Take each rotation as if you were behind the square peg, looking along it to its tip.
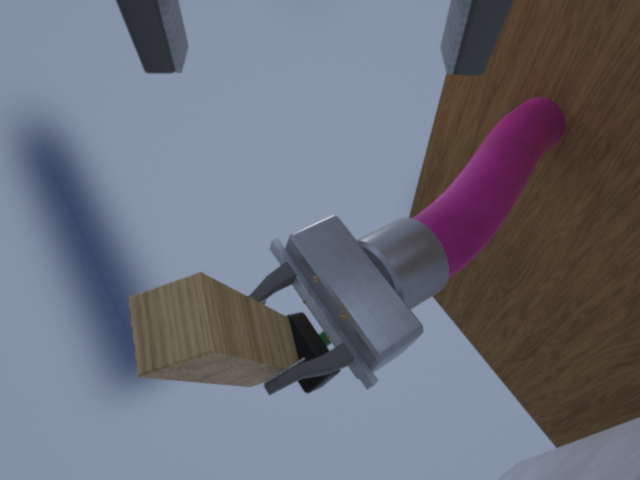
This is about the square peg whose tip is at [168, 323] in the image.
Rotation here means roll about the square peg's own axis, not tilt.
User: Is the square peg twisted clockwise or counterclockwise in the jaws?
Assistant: counterclockwise
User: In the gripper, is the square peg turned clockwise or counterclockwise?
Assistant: counterclockwise
